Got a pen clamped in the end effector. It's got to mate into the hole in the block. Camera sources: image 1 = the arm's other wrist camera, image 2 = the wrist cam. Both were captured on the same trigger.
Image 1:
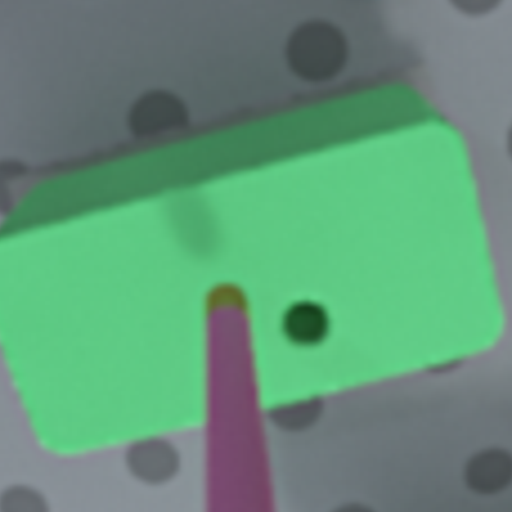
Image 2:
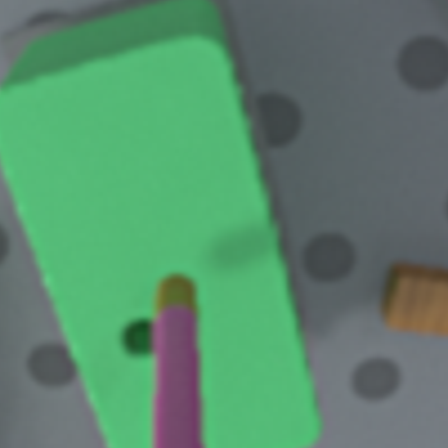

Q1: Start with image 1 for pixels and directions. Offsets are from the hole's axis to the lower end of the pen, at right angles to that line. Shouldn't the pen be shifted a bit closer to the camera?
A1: No
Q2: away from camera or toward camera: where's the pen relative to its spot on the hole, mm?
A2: toward camera, 7 mm
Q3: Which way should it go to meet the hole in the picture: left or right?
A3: Right
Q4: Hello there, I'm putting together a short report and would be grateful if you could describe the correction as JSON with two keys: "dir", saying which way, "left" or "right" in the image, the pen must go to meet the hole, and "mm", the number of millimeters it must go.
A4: {"dir": "right", "mm": 14}
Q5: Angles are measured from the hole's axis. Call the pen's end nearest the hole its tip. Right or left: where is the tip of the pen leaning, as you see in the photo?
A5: left
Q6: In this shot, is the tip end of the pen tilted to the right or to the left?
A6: It's tilted to the left.
